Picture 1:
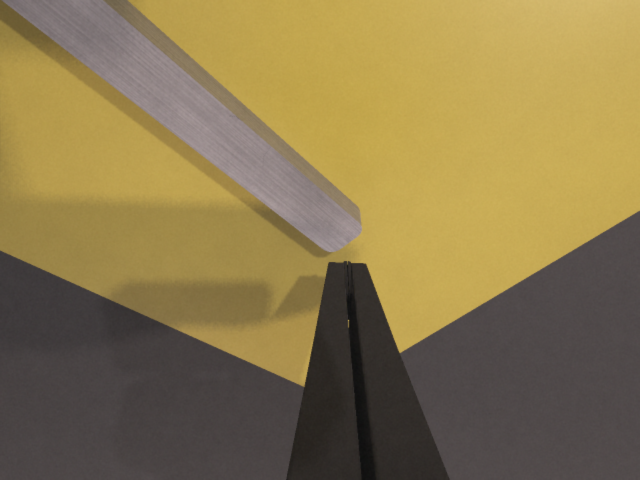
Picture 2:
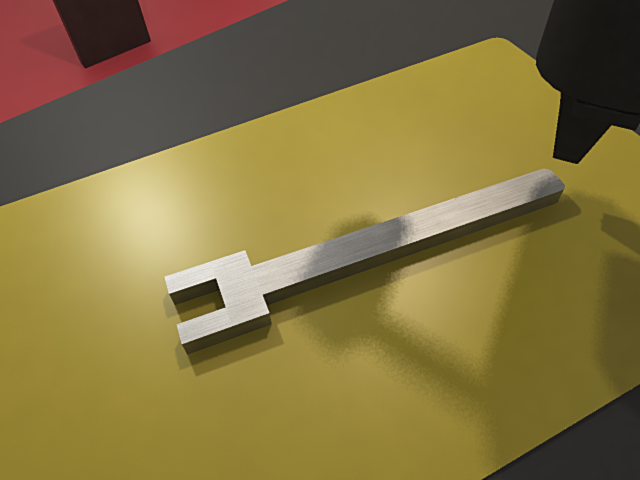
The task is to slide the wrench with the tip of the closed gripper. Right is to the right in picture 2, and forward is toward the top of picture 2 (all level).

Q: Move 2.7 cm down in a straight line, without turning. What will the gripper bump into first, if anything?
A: The wrench
